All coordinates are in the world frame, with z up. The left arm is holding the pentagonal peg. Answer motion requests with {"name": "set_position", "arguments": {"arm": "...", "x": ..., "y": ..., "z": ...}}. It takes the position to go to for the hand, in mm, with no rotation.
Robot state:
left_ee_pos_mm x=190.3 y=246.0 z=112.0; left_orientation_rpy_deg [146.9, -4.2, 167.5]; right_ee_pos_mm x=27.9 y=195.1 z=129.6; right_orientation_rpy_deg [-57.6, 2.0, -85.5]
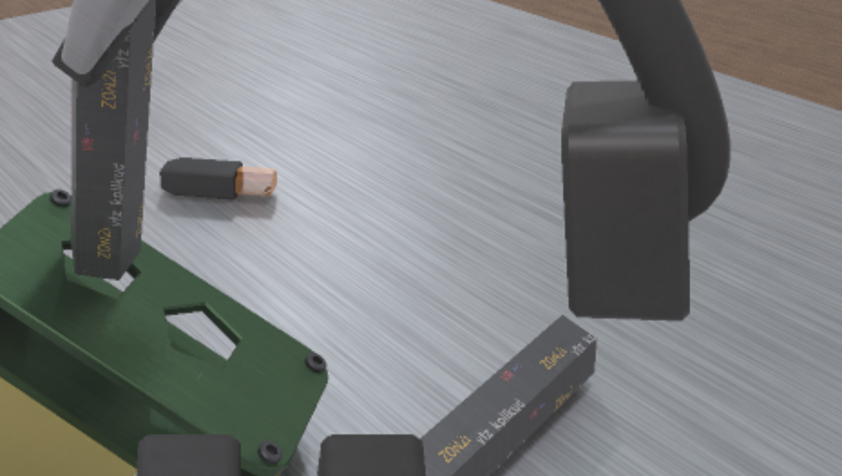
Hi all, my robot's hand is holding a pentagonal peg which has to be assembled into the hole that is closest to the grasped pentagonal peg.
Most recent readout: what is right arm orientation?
[-57.6, 2.0, -85.5]
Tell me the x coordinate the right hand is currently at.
27.9
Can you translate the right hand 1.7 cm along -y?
{"name": "set_position", "arguments": {"arm": "right", "x": 27.9, "y": 178.1, "z": 129.6}}
